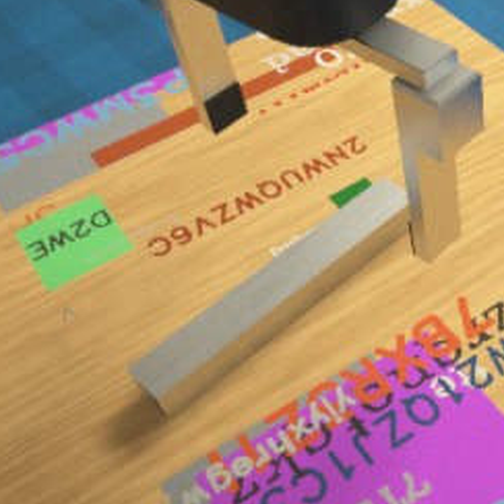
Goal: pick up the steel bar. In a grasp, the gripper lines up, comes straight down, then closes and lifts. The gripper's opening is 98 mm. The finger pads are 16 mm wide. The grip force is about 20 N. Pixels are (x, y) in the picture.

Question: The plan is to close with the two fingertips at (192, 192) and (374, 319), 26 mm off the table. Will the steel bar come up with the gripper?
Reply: No
